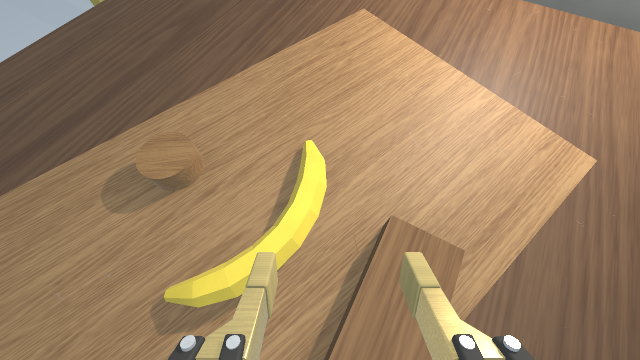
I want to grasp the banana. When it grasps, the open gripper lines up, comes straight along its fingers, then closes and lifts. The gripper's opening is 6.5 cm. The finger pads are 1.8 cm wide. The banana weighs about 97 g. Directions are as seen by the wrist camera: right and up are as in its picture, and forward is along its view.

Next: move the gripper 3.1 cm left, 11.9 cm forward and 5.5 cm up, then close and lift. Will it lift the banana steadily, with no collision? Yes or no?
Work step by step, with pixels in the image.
Open fingertips: [266, 170] and [331, 170]
Their height above the table: 1.4 cm
Way in: clear.
The fingers overlap it by 3.1 cm from their tips.
Width at the pads: 2.9 cm
Once gripped, the pads press on it about 10° from head-on.
Weight: about 97 g
Center of mass: [276, 228]
The pads can hold that.
Answer: Yes
